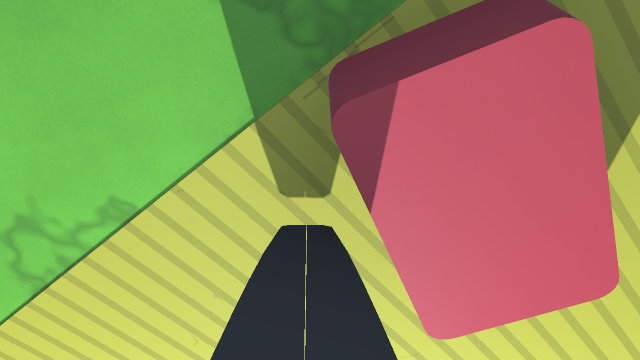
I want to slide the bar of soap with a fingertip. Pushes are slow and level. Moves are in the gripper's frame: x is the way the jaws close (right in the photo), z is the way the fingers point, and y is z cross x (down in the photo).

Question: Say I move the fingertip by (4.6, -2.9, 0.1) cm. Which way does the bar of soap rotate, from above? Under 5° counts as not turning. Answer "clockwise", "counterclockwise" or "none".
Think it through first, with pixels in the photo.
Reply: The push goes from (306, 229) to (467, 153).
In the photo, it goes mostly right.
The center of mass is at (477, 185). Projected to the push's height, it's at (470, 171).
The push's line passes above the center of mass.
Pushing right, above the center of mass, turns it clockwise.
Answer: clockwise
